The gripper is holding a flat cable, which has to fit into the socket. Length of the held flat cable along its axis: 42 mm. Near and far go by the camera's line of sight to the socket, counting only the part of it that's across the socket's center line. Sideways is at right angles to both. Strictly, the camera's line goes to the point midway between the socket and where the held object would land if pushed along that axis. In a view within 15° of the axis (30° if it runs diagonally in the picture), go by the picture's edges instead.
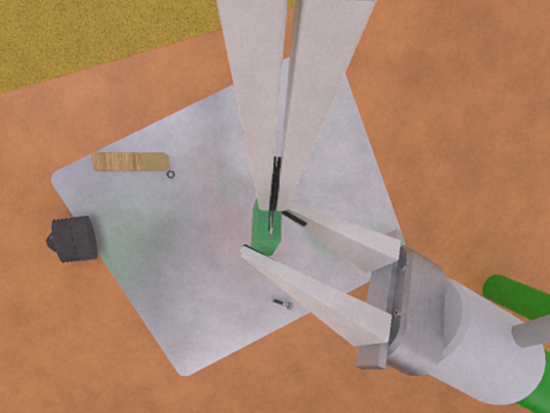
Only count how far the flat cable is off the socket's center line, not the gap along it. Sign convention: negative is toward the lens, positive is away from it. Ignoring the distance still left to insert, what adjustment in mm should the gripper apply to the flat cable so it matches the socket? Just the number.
6
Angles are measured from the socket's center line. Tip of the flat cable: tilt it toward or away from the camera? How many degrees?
Away, 5°
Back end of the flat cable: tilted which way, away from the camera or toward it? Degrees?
Away from the camera, 5°
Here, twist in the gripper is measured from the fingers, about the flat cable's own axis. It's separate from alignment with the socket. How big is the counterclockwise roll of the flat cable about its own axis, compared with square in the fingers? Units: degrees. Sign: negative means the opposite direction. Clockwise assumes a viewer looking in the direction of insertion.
0
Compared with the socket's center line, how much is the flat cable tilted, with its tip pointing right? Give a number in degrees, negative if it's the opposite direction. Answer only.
13
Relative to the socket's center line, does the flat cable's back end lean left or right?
Left
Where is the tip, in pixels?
(271, 223)
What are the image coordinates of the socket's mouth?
(269, 215)
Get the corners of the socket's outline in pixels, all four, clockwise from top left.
(269, 199), (271, 200), (270, 230), (268, 230)
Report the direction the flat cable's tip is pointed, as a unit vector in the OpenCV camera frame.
[-0.02, 0.57, 0.82]
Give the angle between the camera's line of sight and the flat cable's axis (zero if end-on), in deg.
36°
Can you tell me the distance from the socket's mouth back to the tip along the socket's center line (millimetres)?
2 mm
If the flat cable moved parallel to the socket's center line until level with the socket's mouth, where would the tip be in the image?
(270, 224)
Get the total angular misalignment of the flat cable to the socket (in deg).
13°
